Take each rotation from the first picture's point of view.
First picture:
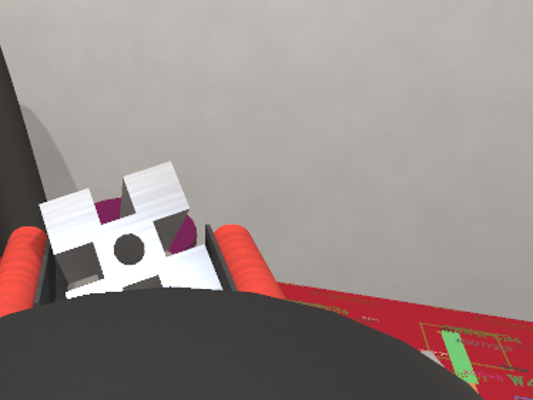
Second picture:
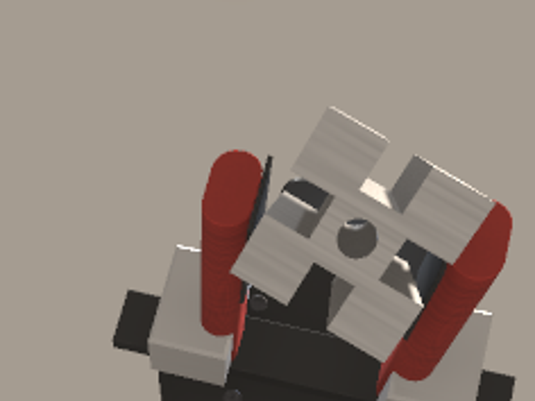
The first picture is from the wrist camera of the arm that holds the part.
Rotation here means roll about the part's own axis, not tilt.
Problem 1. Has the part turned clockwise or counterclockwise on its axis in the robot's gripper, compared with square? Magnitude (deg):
counterclockwise, 18°
